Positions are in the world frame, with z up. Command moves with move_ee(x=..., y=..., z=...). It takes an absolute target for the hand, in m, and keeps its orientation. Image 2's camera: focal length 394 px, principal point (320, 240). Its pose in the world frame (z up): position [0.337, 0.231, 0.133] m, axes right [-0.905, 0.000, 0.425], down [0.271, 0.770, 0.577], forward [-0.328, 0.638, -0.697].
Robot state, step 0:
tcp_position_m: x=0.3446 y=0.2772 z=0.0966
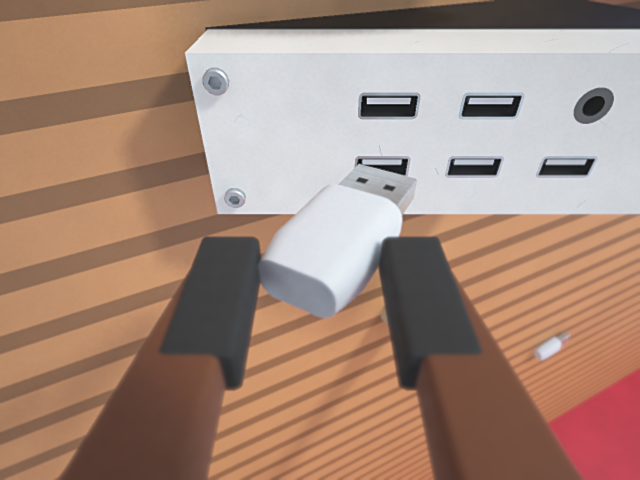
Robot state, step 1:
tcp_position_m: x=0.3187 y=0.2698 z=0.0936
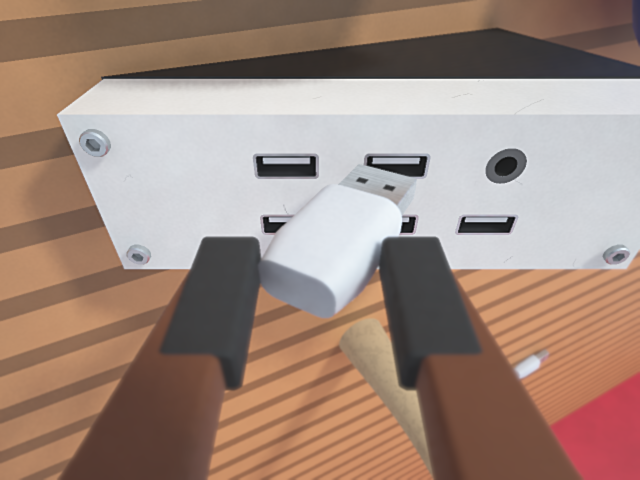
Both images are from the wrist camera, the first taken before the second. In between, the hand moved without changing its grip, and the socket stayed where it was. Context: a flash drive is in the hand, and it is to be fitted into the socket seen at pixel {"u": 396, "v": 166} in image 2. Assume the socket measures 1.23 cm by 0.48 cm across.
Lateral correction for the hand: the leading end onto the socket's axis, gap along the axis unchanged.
move_ee(x=0.3160, y=0.2701, z=0.0948)
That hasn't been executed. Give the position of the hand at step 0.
x=0.3446 y=0.2772 z=0.0966
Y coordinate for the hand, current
0.2698 m
